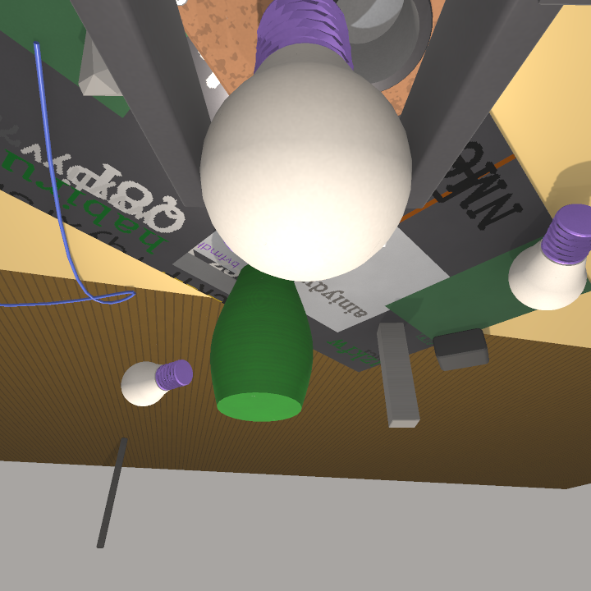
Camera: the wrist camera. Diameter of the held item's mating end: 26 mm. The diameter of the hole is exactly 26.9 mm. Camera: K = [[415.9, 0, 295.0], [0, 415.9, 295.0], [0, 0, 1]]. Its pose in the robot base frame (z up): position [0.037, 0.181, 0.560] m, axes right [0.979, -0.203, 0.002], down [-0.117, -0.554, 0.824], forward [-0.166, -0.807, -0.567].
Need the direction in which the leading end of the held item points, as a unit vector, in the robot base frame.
[0.02, 0.08, -1.00]
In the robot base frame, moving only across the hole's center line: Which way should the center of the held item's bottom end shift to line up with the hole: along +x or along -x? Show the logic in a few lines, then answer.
Move right ≈ 18.8 mm, along [1.00, 0.01, 0.00]
Move farther from the camera ≈ 4.5 mm, along [0.01, -1.00, 0.00]
x: 18.8 × 1.0 + 4.5 × 0.01 = 18.8 mm
Final answer: +x
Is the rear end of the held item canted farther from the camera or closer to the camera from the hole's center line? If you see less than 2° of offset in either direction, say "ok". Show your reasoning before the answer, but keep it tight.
If it were straight, the held item would be seen about 24° from end-on
It's seen about 29° from end-on
Its rear end leans 29 - 24 = 5° farther from the camera, so its leading end points closer to the camera
Final answer: farther
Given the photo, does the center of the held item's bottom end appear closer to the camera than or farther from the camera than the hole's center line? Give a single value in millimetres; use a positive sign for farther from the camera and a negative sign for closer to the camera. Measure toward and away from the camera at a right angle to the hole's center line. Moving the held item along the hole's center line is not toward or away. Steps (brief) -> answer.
Leading end at x=302, y=37, hole at x=370, y=37
Gap along the axis ≈ 1.2 mm
Pushed straight in, it lands at x=302, y=35
Its miss has a component of 17.0 px closer to the camera
Scale that way ≈ 3.75 px/mm
Offset = 17.0 / 3.75 = 4.5 mm
Final answer: -4.5
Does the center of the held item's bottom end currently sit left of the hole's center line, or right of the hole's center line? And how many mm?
18.8 mm left
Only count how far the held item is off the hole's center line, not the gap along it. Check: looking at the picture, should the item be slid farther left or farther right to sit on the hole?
Farther right
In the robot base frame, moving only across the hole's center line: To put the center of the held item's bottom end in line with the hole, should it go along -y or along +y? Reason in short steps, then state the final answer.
Move right ≈ 18.8 mm, along [1.00, 0.01, 0.00]
Move farther from the camera ≈ 4.5 mm, along [0.01, -1.00, 0.00]
y: 18.8 × 0.01 + 4.5 × -1.0 = -4.3 mm
Final answer: -y
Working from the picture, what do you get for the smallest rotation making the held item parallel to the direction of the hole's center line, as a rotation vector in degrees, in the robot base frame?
[-5, 1, 0]
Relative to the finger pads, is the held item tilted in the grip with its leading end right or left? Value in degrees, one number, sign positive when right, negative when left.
0
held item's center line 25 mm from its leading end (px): x=303, y=93
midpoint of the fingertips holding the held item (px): x=303, y=171
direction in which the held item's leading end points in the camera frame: [0.00, -0.87, 0.49]
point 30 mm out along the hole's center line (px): x=383, y=95
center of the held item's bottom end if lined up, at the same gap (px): x=371, y=39
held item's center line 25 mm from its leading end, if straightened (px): x=303, y=85
